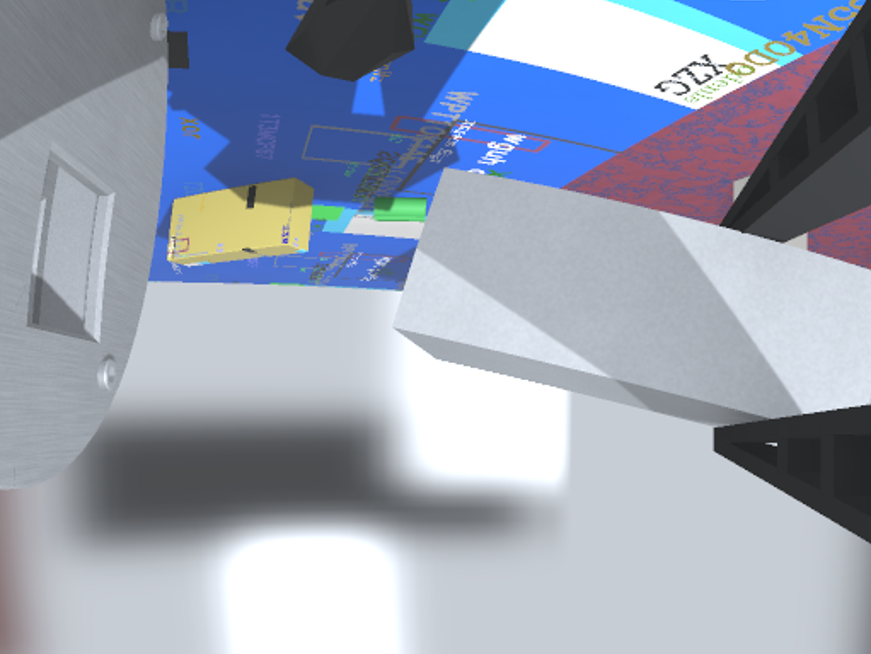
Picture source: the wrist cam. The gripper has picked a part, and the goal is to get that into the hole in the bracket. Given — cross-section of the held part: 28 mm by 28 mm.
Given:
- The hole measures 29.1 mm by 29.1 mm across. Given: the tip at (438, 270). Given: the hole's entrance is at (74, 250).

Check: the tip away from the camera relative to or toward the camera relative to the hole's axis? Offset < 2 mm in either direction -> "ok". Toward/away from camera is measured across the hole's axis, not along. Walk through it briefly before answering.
Tip at (438, 270), hole at (74, 250)
Gap along the axis ≈ 70.0 mm
Pushed straight in, it lands at (76, 274)
Its miss has a component of 2.9 px away from the camera
Scale that way ≈ 2.28 px/mm
Offset = 2.9 / 2.28 = 1.3 mm
Answer: ok
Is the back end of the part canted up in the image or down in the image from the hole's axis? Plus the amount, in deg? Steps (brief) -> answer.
Tip at (438, 270)
50 mm back along its center line: (714, 334)
If it were straight, that would be at (698, 288)
The difference has a component of 39.2 px down in the image
At about 5.37 px/mm, that's 39.2 / 5.37 = 7.3 mm
Its back end leans asin(7.3 / 50) = 8° that way, so its tip points up in the image
Answer: 8° down
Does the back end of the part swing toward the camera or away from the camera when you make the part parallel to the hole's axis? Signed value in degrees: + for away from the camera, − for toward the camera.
21
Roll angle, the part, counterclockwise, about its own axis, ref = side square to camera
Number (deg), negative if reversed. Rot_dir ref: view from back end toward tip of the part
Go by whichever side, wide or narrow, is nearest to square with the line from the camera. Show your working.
Across its tip, its midline runs from (416, 345) to (461, 200)
Square to the camera, that would run from (422, 346) to (456, 194)
So it's rolled about 14° clockwise
Answer: -14
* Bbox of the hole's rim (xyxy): [29, 147, 112, 337]
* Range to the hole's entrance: 14.2 cm
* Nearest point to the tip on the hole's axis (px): (440, 245)
